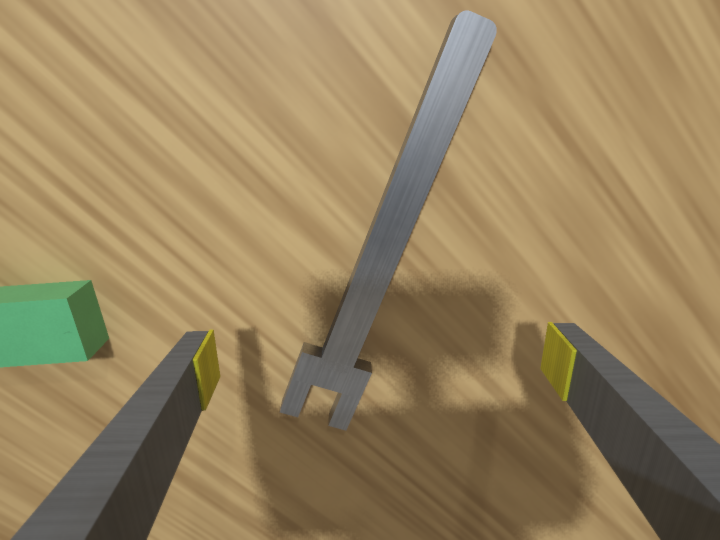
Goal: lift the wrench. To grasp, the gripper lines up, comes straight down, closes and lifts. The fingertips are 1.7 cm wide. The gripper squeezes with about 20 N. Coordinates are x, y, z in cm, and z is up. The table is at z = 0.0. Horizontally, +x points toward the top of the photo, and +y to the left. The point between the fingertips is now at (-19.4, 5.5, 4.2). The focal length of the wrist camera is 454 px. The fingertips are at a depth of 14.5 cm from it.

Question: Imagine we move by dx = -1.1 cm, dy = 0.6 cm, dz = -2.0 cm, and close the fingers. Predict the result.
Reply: The fingers miss it, and close on air.

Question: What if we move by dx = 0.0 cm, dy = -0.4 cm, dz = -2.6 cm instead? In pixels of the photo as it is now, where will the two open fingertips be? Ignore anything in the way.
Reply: (248, 314) and (527, 308)

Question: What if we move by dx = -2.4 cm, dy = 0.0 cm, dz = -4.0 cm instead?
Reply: (249, 351) and (496, 345)

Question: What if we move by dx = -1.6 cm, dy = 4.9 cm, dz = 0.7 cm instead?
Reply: (57, 410) and (390, 401)

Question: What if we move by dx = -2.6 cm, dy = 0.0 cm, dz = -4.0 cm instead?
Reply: (249, 356) and (496, 350)

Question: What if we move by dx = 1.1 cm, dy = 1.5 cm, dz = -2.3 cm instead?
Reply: (188, 293) and (480, 287)

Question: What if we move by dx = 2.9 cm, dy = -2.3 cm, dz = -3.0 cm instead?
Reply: (295, 236) and (585, 231)

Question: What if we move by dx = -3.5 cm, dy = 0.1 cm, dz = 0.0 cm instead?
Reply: (225, 441) and (524, 433)
